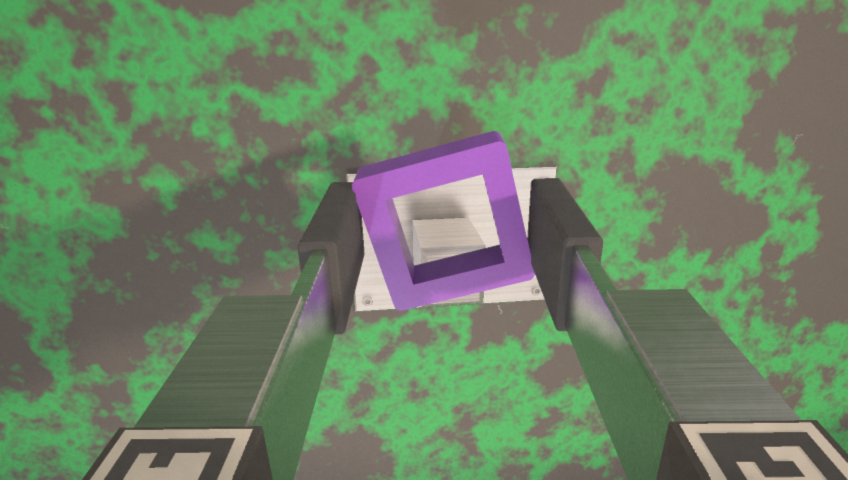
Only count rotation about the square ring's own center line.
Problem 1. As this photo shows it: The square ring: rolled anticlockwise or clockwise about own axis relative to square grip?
anticlockwise
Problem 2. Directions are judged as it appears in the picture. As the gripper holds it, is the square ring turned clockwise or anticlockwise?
anticlockwise
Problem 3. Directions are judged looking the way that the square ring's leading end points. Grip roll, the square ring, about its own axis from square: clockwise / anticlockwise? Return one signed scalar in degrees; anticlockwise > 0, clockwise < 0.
14
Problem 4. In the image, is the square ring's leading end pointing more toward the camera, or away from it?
away
